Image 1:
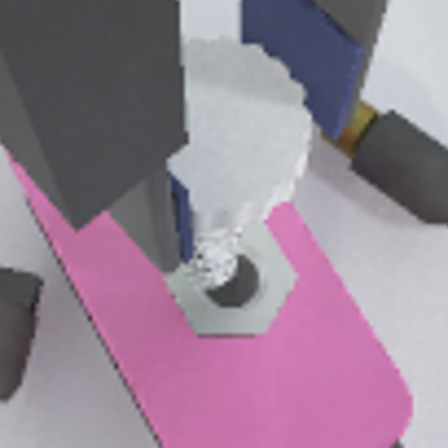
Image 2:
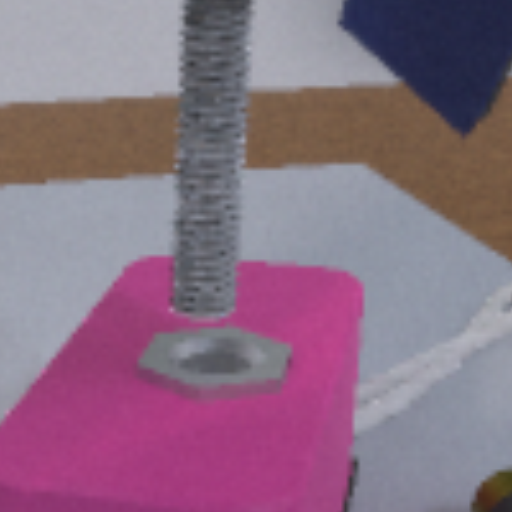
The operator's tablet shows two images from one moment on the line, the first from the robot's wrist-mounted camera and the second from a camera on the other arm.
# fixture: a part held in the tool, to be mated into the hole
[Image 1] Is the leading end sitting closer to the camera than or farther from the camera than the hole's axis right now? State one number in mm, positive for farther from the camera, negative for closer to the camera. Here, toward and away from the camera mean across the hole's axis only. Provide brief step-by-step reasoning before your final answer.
Image 1: leading end at [209, 261], hole at [230, 277]
Image 2: leading end at [202, 308], hole at [215, 355]
Let g be the gap along the axis, d the offset away from image 1's camera, and s the offset to the right in image 1
s ≈ -4.3 mm
In image 1 it looks 3.4 mm out along the axis: 0.29 g + 0.96 d + 0.03 s = 3.4
In image 2 it looks 8.3 mm out along the axis: 0.92 g + 0.31 d - 0.23 s = 8.3
Solving: g = 7.5 mm, d = 1.4 mm
So: 1.4

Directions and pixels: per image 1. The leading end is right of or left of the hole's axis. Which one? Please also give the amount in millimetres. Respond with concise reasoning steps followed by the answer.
Leading end at [209, 261], hole at [230, 277]
Gap along the axis ≈ 7.5 mm
Pushed straight in, it lands at [210, 272]
Its miss has a component of 19.6 px left
Scale that way ≈ 4.6 px/mm
Offset = 19.6 / 4.6 = 4.3 mm
So: 4.3 mm left
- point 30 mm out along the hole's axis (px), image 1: [228, 230]
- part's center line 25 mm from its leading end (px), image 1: [210, 222]
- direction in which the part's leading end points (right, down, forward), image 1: [-0.02, 0.34, 0.94]
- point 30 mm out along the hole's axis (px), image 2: [220, 191]
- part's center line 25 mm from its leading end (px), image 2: [209, 172]
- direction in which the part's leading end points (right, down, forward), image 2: [-0.01, 0.89, 0.46]
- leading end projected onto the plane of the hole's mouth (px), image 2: [201, 346]

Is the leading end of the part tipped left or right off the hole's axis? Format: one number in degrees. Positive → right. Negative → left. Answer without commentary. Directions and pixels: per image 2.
-1
